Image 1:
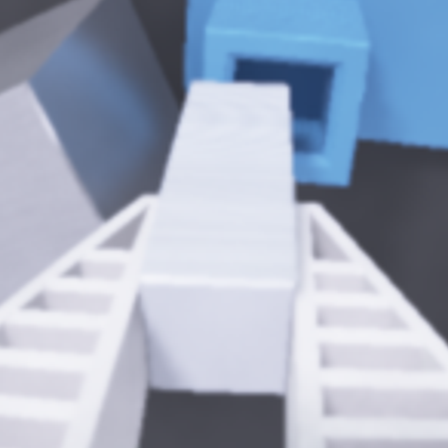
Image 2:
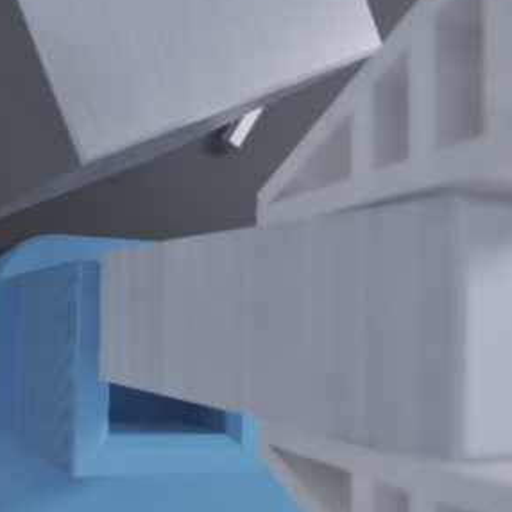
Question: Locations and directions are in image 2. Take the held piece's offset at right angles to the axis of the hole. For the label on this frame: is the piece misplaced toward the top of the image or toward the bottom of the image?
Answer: Top

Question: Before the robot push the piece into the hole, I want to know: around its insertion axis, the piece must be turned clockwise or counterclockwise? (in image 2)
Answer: Clockwise

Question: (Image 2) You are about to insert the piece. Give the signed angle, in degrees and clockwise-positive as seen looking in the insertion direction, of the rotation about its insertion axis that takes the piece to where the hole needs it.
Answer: +2°

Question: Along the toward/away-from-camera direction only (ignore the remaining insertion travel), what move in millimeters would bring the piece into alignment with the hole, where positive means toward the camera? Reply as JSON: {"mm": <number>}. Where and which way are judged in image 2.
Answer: {"mm": -4}

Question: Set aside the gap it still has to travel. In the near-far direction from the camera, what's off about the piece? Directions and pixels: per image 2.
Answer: It's too near the camera.
